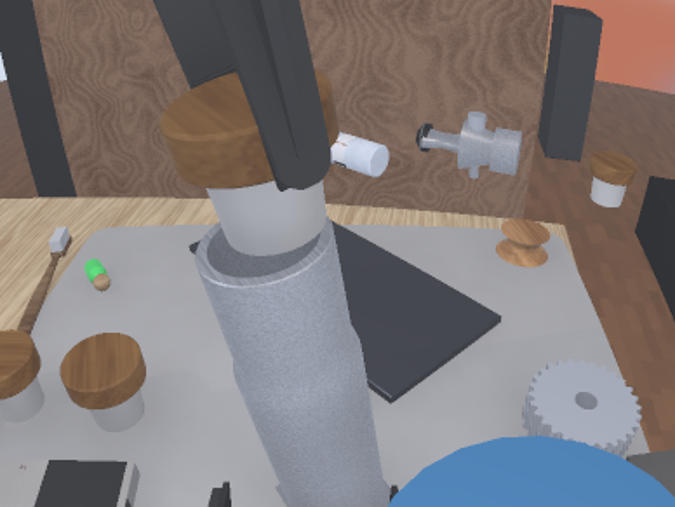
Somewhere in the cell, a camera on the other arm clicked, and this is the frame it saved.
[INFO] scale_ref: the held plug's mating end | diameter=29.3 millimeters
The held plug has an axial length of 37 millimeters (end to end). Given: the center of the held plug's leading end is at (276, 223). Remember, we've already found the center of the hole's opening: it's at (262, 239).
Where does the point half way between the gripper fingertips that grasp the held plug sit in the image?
(263, 147)

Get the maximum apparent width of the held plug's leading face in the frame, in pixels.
102 px

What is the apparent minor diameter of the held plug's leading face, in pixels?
55 px

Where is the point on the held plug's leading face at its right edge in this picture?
(325, 210)

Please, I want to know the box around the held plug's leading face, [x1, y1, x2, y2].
[226, 196, 326, 255]

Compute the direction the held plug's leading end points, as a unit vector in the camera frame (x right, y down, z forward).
[0.16, 0.69, 0.70]

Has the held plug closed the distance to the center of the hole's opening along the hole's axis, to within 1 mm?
yes

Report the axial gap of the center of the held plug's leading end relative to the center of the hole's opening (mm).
0.2 mm

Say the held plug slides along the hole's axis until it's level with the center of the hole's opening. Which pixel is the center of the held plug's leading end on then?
(276, 224)

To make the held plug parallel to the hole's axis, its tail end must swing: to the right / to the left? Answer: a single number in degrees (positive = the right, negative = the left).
0

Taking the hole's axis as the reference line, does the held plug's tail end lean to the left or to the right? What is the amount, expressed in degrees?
0 deg

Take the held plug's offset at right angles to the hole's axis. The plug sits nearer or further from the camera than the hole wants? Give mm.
Further, 5.3 mm.

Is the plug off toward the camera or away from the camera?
away from the camera

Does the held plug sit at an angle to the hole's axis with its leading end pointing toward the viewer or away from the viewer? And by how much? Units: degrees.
0 deg
